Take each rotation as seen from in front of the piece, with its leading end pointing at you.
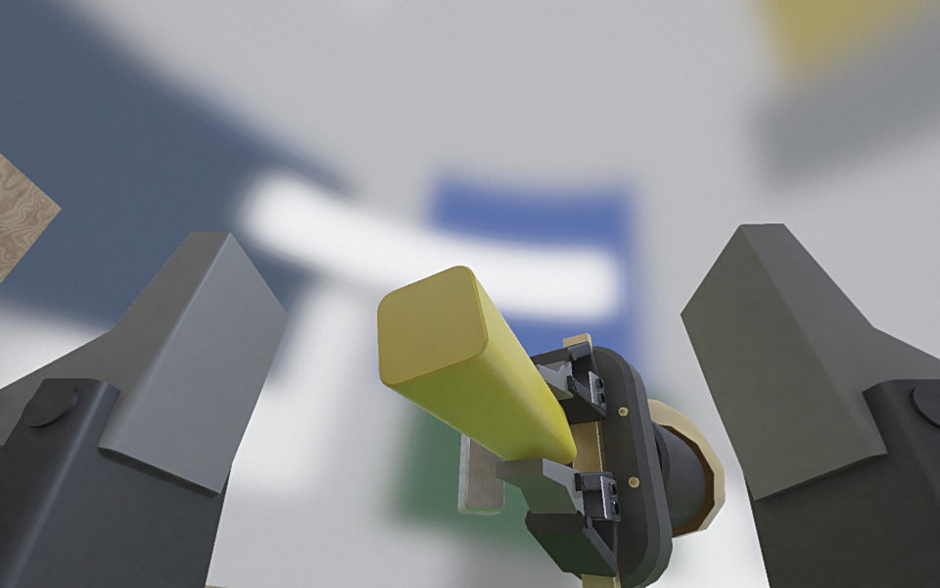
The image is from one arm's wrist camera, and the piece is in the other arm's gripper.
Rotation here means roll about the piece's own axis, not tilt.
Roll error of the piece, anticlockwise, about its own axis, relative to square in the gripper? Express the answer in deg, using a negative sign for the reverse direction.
+14
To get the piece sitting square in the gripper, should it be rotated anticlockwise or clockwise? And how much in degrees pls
14° clockwise
